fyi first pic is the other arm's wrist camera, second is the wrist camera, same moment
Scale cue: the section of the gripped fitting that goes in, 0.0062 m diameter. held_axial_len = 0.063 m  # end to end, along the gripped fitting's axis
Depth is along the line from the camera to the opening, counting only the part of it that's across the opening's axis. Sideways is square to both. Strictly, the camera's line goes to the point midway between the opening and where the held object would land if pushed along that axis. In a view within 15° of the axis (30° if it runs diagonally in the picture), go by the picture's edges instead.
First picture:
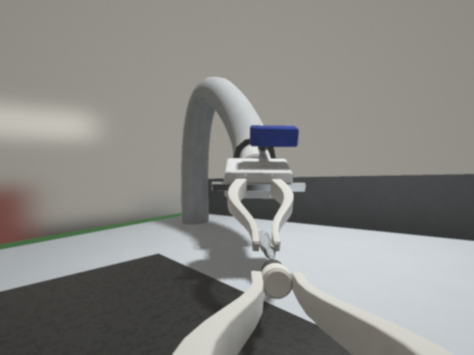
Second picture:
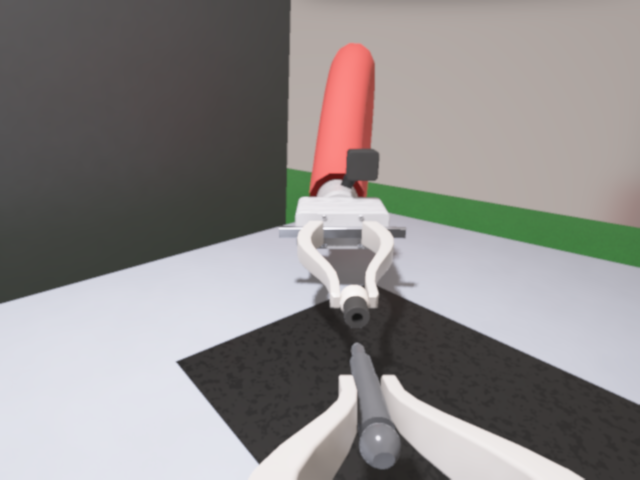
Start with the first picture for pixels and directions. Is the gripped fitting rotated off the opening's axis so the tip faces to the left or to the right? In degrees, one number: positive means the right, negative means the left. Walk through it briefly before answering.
Tip at [272, 256]
50 mm back along its center line: [263, 239]
If it were straight, that would be at [265, 242]
The difference has a component of 1.4 px to the left
At about 1.08 px/mm, that's 1.4 / 1.08 = 1.3 mm
Its rear end leans asin(1.3 / 50) = 1° that way, so its tip points to the right
So: 1
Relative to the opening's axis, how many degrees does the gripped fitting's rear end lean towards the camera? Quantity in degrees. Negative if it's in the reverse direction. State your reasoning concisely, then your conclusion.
Tip at [272, 256]
50 mm back along its center line: [263, 239]
If it were straight, that would be at [265, 242]
The difference has a component of 2.9 px nearer to the camera
At about 1.08 px/mm, that's 2.9 / 1.08 = 2.7 mm
Its rear end leans asin(2.7 / 50) = 3° that way, so its tip points further from the camera
So: 3
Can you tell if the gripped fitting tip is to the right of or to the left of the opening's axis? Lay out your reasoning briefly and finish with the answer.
Tip at [272, 256], opening at [272, 270]
Gap along the axis ≈ 26.8 mm
Pushed straight in, it lands at [277, 268]
Its miss has a component of 5.1 px to the right
Scale that way ≈ 1.56 px/mm
Offset = 5.1 / 1.56 = 3.3 mm
So: right
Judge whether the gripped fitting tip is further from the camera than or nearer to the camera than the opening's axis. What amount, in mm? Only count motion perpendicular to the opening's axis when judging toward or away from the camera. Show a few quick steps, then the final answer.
The first picture: tip at [272, 256], opening at [272, 270]
The second picture: tip at [356, 346], opening at [357, 317]
Let g be the gap along the axis, d the offset away from the first picture's camera, and s the offset to the right in the first picture
s ≈ 3.2 mm
In the first picture it looks 9.0 mm out along the axis: 0.32 g - 0.95 d + 0.03 s = 9.0
In the second picture it looks 13.3 mm out along the axis: 0.56 g + 0.7 d - 0.45 s = 13.3
Solving: g = 26.8 mm, d = -0.4 mm
So: nearer, 0.4 mm
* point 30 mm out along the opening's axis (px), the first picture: [267, 257]
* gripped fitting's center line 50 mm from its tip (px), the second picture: [376, 428]
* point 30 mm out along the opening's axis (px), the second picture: [363, 352]
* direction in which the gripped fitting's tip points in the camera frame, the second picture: [-0.05, -0.33, 0.94]
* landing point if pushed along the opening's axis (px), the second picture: [352, 315]
